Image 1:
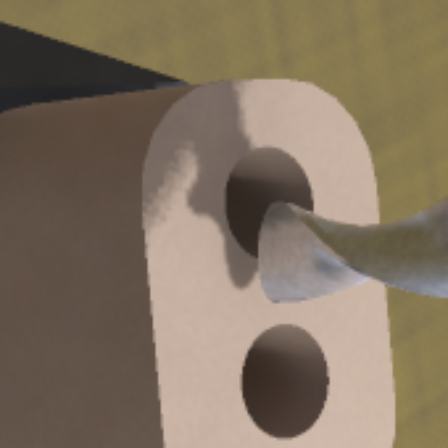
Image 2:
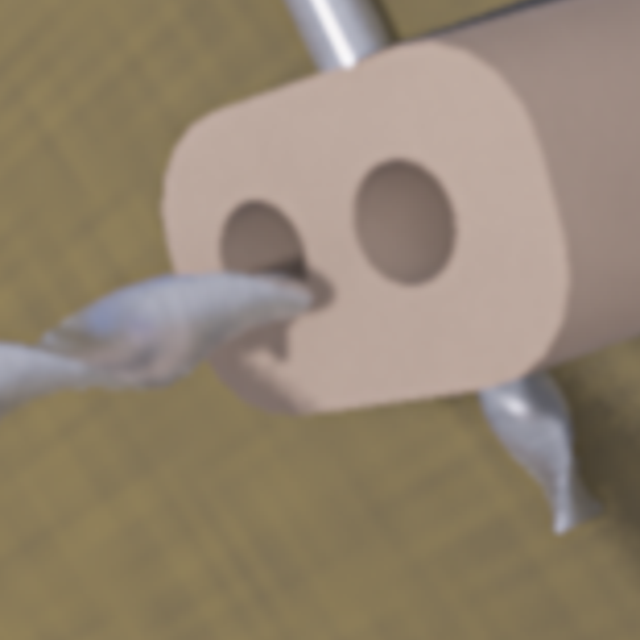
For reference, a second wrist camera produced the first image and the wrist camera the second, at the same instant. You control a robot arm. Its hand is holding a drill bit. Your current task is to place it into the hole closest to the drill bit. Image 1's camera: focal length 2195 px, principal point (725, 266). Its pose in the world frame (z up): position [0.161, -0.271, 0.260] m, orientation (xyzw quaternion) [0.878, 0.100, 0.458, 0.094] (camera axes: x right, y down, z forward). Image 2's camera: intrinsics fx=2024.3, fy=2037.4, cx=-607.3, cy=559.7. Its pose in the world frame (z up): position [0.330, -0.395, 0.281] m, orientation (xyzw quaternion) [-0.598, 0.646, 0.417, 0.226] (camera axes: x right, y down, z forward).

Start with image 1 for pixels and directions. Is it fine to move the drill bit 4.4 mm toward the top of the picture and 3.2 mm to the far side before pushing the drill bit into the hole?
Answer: Yes. It's already straight, so go ahead.
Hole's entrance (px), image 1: (269, 204)
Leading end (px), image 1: (275, 251)
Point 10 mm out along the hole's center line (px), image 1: (344, 198)
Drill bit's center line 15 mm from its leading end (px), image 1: (392, 247)
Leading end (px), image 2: (271, 296)
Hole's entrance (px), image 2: (262, 258)
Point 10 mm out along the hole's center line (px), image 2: (173, 286)
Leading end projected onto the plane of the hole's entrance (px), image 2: (306, 285)
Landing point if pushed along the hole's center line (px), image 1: (246, 253)

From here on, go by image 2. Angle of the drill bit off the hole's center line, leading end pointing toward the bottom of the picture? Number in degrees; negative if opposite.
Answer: 0.0
